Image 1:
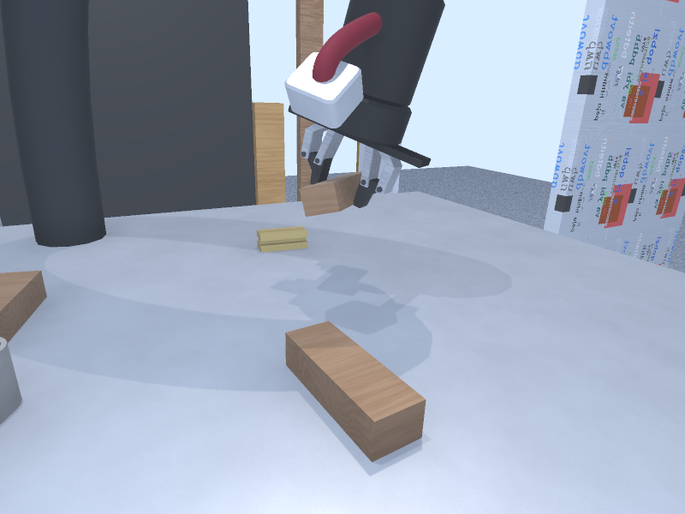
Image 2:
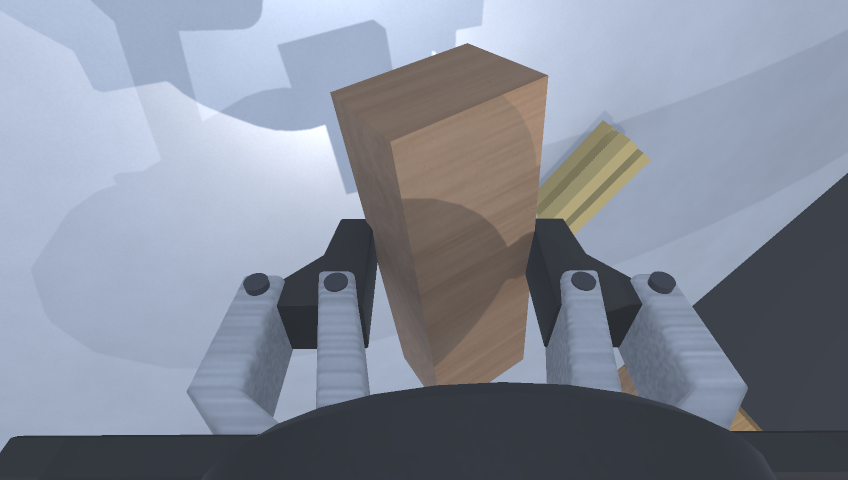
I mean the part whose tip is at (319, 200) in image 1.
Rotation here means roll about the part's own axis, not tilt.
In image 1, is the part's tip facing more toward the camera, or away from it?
toward
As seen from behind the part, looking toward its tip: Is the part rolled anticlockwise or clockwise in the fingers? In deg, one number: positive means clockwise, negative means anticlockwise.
+32
